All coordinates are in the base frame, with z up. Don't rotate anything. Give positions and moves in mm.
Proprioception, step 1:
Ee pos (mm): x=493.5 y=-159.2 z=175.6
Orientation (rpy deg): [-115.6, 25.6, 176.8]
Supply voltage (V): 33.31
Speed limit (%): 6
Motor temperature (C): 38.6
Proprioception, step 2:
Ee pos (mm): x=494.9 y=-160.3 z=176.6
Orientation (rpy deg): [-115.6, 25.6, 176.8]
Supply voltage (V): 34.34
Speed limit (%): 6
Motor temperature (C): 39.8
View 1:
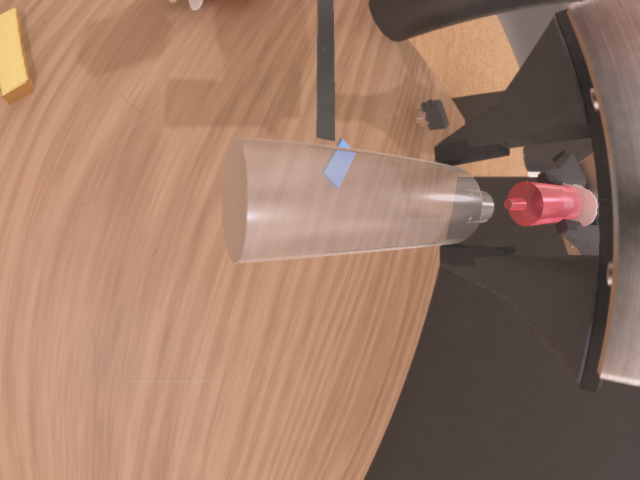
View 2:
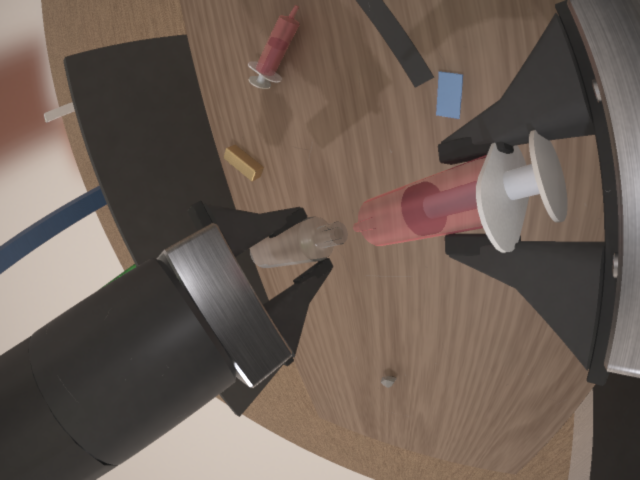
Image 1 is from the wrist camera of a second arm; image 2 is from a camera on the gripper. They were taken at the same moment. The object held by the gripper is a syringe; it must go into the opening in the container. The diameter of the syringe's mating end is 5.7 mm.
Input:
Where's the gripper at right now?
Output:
x=494.9 y=-160.3 z=176.6
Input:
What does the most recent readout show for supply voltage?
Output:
34.34 V
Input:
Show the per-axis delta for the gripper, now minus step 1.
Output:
x=1.4 y=-1.1 z=1.0
